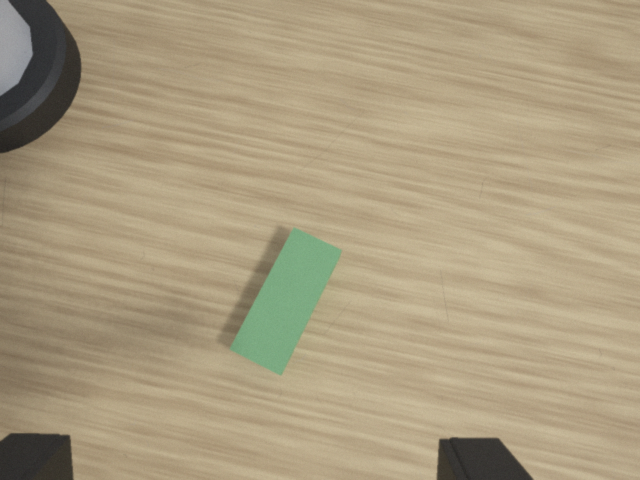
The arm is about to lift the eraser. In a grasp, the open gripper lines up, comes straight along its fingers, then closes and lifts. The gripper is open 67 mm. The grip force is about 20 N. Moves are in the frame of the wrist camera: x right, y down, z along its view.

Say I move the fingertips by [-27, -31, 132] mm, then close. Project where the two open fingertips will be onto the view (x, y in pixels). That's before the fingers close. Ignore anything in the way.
[157, 262] and [307, 264]

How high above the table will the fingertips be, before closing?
10 mm

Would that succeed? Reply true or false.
false

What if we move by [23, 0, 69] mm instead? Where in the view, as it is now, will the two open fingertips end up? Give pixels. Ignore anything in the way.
[251, 367] and [458, 370]

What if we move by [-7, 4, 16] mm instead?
[79, 449] and [389, 452]
